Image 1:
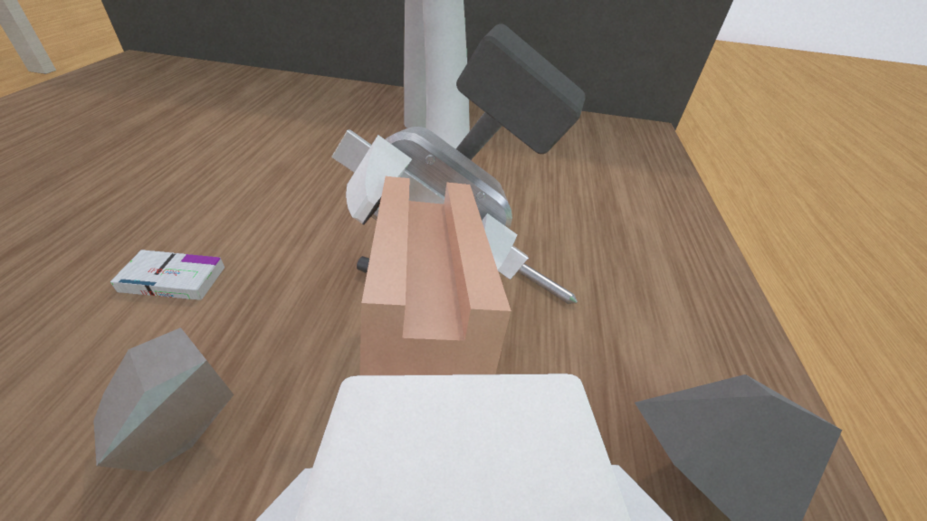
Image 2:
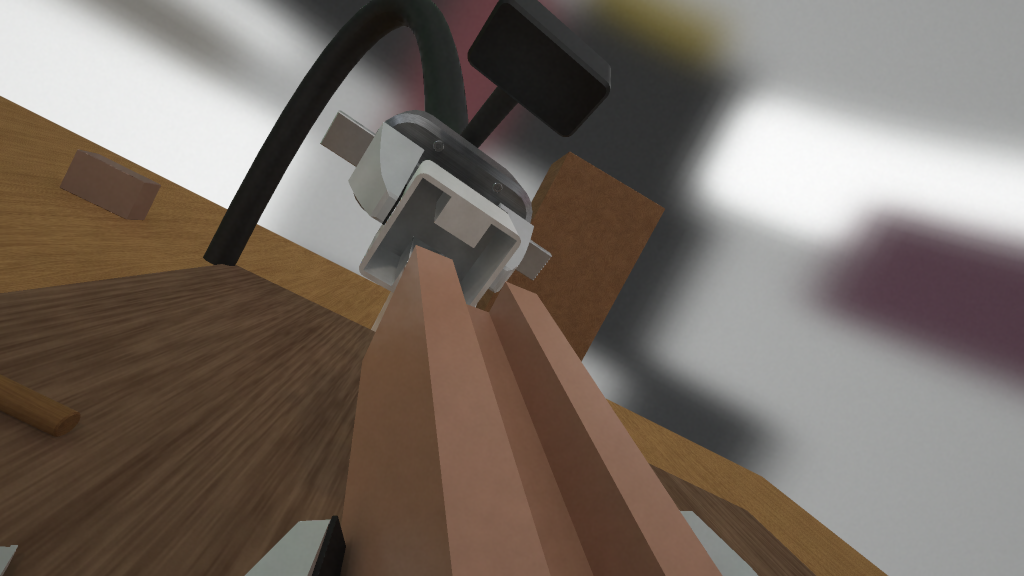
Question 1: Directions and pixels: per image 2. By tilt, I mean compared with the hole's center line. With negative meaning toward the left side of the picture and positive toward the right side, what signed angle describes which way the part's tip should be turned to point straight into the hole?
+6°

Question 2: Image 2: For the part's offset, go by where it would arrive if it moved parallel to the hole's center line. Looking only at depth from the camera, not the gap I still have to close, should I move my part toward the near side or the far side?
Toward the near side.

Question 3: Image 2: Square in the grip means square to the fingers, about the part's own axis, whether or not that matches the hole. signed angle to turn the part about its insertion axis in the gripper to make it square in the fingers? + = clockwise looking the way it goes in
-28°

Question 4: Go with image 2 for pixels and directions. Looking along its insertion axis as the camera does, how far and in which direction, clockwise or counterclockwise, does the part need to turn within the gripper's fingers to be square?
It needs to turn 28° counterclockwise in the fingers.

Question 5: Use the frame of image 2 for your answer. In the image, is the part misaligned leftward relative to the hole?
No

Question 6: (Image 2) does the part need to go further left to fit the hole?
yes

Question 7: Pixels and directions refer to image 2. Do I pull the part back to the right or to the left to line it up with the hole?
left

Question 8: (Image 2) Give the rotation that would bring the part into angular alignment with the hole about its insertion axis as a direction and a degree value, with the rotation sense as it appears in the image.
clockwise 8 deg

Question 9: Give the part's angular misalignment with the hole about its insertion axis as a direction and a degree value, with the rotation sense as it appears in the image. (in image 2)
anticlockwise 8 deg
